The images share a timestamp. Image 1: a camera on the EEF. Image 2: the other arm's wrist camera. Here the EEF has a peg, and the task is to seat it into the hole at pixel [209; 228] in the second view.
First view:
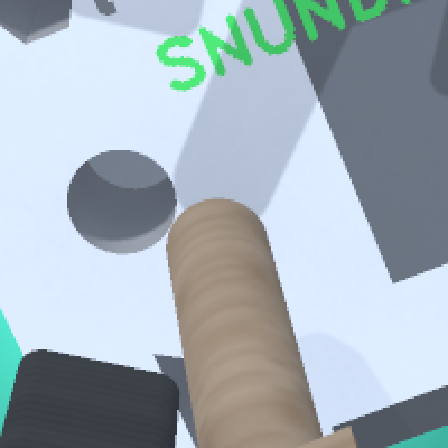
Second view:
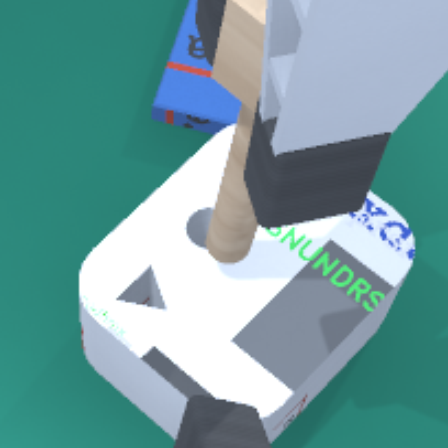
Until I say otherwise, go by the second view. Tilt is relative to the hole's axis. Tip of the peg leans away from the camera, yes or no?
Yes
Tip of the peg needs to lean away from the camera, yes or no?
No
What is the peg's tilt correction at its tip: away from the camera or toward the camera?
The tip needs 5° toward the camera.
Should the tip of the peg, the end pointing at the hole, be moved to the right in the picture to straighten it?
Yes
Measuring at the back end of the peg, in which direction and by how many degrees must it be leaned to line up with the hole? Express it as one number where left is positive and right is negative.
+3°
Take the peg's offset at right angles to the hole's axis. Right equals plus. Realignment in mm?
-4.1 mm
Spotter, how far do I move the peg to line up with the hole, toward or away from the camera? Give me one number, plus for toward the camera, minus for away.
-7.6 mm
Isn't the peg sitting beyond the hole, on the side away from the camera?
No
